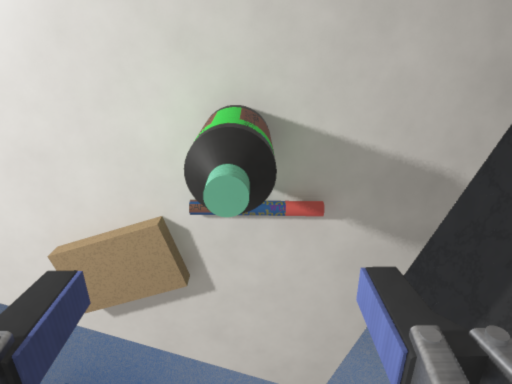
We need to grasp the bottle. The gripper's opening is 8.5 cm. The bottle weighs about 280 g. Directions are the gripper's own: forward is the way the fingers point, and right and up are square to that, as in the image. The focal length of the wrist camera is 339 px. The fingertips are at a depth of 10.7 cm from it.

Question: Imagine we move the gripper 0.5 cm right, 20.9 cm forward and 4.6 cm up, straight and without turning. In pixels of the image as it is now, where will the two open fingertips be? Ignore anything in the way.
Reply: [195, 78] and [297, 77]

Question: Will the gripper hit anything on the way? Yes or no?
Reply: No

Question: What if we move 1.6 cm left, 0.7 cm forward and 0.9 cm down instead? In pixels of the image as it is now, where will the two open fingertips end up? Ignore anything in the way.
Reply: [55, 294] and [302, 291]

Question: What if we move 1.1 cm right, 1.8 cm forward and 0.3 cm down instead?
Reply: [142, 262] and [373, 259]

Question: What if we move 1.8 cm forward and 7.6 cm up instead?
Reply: [61, 21] and [369, 19]

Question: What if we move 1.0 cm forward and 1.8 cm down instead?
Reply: [109, 309] and [344, 306]

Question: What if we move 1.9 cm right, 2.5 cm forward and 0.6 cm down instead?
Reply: [169, 256] and [387, 253]

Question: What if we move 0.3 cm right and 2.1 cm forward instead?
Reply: [120, 249] and [348, 246]

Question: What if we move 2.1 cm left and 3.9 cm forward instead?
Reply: [77, 227] and [280, 225]
